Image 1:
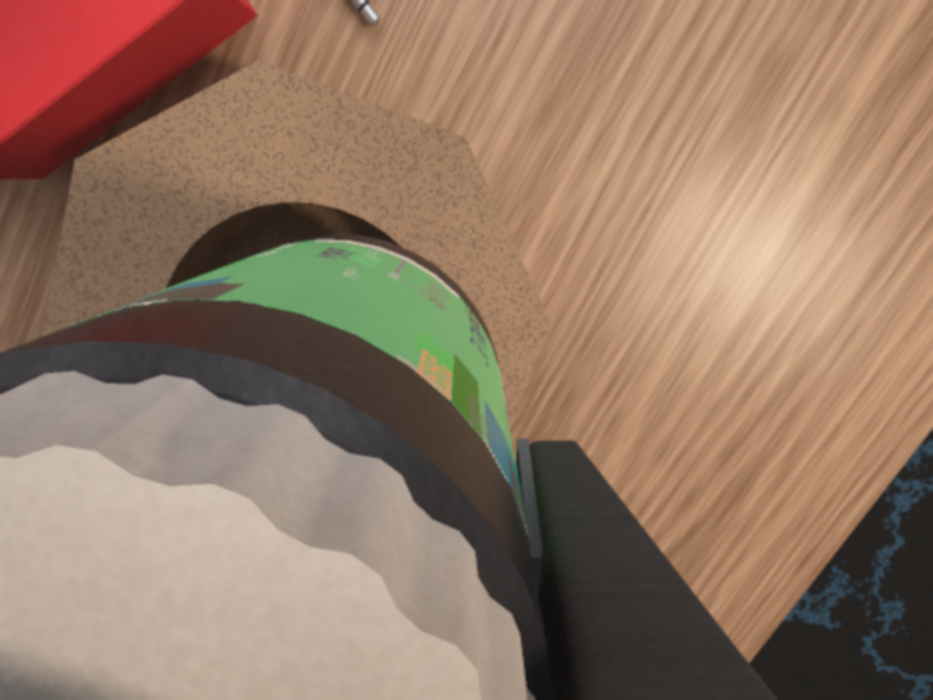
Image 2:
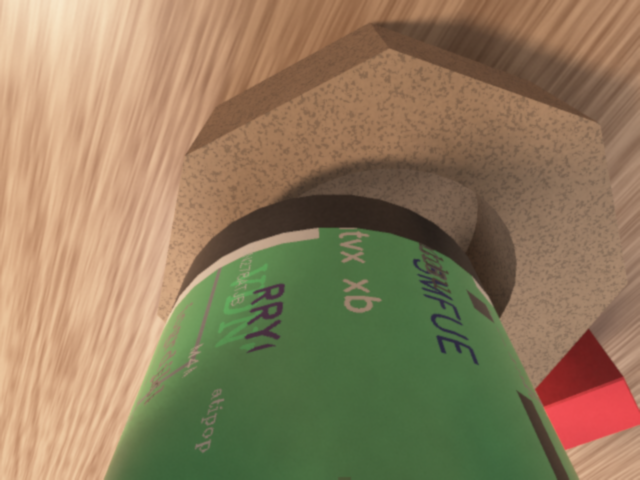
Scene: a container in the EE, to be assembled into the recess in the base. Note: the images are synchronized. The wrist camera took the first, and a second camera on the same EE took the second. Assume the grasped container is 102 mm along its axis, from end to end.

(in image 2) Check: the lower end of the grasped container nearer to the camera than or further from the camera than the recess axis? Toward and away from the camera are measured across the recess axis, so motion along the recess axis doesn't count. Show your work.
Image 2: leading end at (330, 321), recess at (380, 291)
Image 1: leading end at (348, 386), recess at (303, 349)
Let g be the gap along the axis, d the offset away from image 2's camera, and s the offset to the right in image 2
s ≈ -12.5 mm
In image 2 it looks 4.4 mm out along the axis: 0.64 g + 0.76 d + 0.06 s = 4.4
In image 1 it looks -0.5 mm out along the axis: 0.35 g - 0.6 d + 0.72 s = -0.5
Solving: g = 14.7 mm, d = -5.6 mm
Answer: Nearer
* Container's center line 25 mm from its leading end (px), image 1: (324, 430)
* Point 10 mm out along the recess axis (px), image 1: (292, 360)
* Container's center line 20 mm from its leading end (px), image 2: (333, 398)
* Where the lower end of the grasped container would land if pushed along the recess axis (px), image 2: (328, 279)
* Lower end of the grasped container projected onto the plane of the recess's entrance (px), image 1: (359, 366)

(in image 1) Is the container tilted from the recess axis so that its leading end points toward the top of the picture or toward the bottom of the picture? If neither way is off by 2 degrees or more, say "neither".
neither
